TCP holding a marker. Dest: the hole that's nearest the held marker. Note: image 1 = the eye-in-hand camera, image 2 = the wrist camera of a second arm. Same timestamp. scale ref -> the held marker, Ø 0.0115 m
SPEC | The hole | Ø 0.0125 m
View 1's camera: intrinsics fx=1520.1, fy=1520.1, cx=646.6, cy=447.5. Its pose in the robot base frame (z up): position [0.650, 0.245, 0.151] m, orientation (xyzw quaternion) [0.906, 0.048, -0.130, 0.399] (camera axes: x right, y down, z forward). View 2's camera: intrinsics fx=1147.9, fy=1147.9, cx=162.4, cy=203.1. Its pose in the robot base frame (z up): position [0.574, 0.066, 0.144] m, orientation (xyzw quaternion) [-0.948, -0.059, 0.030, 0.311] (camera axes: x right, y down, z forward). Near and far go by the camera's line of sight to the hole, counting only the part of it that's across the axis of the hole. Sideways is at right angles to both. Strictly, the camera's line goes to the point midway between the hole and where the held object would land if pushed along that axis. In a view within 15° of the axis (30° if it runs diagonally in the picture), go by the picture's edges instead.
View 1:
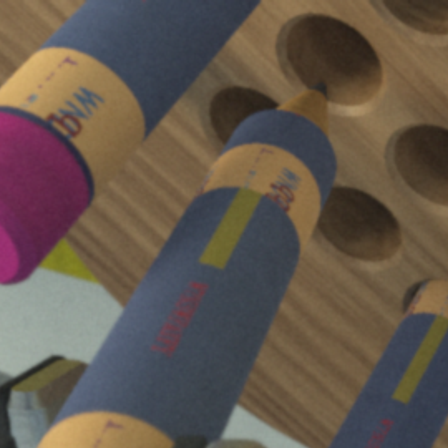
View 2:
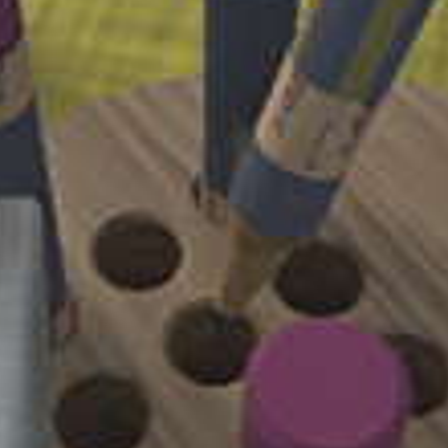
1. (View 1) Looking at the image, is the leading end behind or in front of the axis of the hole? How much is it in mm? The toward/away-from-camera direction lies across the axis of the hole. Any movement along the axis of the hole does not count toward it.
Behind, 0.7 mm
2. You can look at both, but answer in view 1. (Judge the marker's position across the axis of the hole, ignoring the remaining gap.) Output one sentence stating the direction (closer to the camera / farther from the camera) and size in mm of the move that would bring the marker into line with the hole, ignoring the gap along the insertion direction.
Move it 0.7 mm closer to the camera.
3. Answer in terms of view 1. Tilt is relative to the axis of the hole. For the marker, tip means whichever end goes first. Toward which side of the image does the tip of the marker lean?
Left
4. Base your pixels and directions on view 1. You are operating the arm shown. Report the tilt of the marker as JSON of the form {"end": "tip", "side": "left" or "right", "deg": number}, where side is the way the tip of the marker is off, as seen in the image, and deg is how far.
{"end": "tip", "side": "left", "deg": 3}
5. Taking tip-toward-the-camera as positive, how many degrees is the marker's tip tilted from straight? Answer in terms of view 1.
-21 degrees
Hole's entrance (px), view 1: [331, 66]
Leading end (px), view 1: [321, 86]
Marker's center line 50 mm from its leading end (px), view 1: [224, 271]
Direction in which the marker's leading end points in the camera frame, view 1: [0.00, -0.54, 0.84]
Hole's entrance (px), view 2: [214, 342]
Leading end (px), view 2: [214, 336]
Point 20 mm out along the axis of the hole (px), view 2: [216, 259]
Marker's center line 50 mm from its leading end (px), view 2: [362, 20]
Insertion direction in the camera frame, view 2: [0.02, 0.59, 0.81]
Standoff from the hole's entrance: 3.1 mm
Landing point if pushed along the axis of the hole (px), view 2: [213, 348]
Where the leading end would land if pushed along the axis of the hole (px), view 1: [332, 72]
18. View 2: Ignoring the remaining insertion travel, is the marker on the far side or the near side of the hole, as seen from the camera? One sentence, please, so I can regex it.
It is on the near side.
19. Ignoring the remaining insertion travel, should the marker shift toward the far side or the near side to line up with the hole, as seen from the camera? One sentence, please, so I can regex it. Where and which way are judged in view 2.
It should shift toward the far side.
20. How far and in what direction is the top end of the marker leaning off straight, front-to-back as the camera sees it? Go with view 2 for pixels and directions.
14° away from the camera
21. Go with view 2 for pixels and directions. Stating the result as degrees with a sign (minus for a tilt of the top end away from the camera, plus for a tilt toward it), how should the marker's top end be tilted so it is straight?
+14°
